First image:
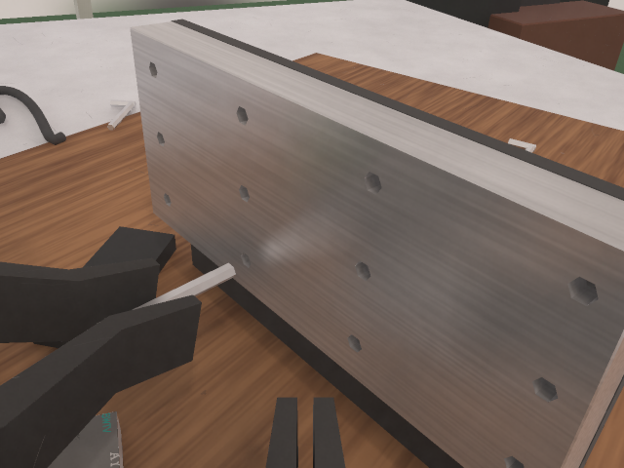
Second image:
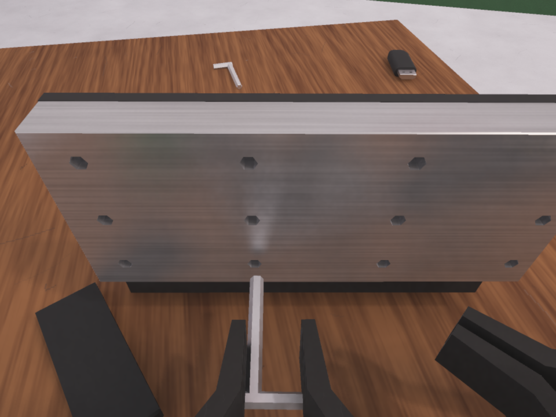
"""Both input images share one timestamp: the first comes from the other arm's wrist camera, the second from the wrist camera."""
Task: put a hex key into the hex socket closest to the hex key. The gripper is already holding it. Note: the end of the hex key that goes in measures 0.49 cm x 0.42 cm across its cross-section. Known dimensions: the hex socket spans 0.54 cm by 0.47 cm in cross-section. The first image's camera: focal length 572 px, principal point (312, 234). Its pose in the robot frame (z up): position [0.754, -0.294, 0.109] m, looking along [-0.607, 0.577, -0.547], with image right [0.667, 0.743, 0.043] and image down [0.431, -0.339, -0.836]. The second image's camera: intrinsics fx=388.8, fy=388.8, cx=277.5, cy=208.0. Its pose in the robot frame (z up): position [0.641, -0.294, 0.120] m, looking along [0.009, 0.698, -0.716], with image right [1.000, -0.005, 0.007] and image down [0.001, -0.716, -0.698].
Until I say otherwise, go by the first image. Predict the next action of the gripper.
Twist the hex key 5 degrees anticlockwise, as seen from its rear end. Shift the hex key 1.0 mm toward the top of the picture and 0.5 mm away from the viewer. Then guide it straight in.
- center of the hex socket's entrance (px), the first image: (245, 260)
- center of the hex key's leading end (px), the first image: (231, 269)
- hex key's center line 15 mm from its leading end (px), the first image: (189, 290)
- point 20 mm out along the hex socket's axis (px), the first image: (190, 284)
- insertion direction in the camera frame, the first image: [0.74, -0.34, 0.58]
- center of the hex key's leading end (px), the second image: (256, 278)
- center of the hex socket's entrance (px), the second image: (254, 263)
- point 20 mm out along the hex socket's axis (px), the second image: (252, 312)
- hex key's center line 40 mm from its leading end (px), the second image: (253, 395)
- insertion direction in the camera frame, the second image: [-0.01, -0.72, 0.70]
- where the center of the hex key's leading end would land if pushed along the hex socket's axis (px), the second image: (257, 264)
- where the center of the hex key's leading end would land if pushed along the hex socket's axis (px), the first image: (247, 262)
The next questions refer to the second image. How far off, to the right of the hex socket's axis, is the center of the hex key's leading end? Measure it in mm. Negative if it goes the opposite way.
1.1
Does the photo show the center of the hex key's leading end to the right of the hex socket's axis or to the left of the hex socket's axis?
right
